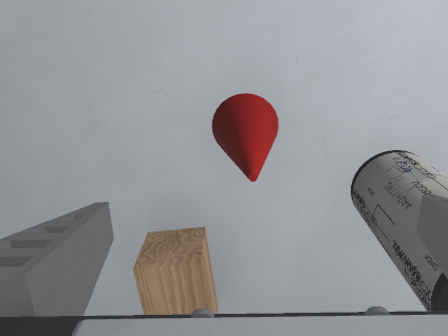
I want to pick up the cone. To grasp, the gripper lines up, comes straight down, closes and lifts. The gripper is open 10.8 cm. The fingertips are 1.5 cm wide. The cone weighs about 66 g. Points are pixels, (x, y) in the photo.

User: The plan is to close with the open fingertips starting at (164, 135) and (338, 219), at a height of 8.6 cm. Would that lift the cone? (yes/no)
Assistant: yes
